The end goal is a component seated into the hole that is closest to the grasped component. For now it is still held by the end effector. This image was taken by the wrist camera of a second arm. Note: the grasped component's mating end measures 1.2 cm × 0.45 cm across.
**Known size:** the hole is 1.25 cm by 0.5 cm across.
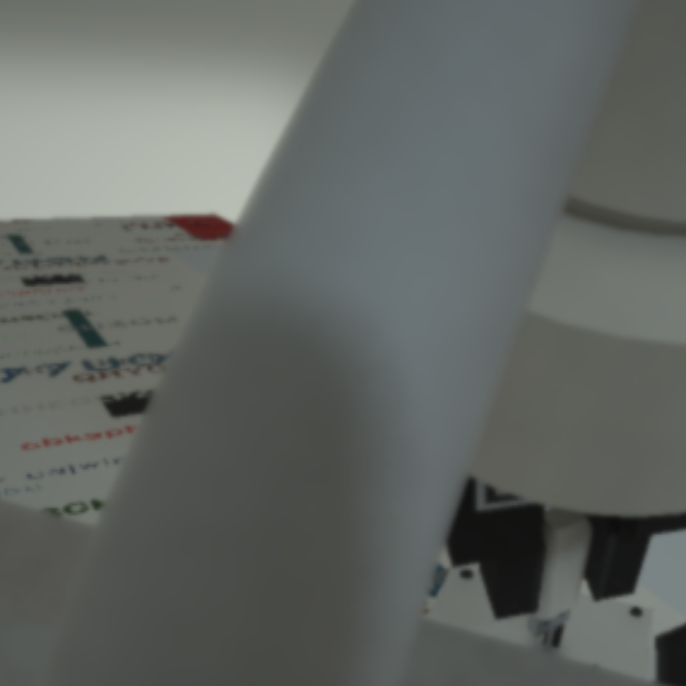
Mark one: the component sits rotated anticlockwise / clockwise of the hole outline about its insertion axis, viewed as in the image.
clockwise

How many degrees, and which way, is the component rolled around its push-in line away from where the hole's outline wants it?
42° clockwise.

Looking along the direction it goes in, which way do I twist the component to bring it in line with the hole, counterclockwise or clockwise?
Twist it 42° counterclockwise.

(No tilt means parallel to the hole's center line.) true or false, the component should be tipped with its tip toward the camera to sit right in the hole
true

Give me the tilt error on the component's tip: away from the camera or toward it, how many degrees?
Away from the camera, 22°

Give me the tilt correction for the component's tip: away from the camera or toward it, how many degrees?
Toward the camera, 22°

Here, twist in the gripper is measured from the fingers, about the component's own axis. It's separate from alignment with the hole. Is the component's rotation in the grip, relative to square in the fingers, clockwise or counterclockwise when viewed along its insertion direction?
Counterclockwise

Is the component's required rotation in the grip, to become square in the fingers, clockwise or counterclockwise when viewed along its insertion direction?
Clockwise

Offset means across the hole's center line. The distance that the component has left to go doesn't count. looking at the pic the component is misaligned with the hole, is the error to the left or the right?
to the left

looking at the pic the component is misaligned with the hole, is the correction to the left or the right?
to the right
